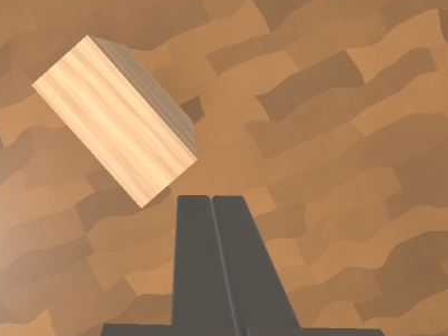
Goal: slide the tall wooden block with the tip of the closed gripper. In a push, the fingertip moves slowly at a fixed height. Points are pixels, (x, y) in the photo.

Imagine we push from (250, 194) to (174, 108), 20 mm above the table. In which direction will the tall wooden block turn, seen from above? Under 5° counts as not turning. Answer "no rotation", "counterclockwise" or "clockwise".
counterclockwise
